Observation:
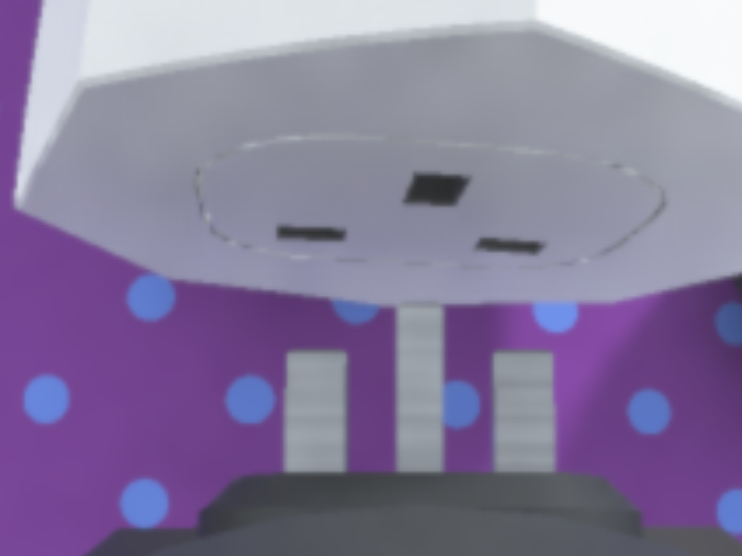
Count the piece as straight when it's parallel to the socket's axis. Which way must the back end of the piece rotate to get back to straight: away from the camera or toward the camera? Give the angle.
Away from the camera, 3°
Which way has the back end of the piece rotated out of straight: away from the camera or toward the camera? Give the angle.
Toward the camera, 3°
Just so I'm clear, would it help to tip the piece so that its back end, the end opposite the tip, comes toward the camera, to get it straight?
No
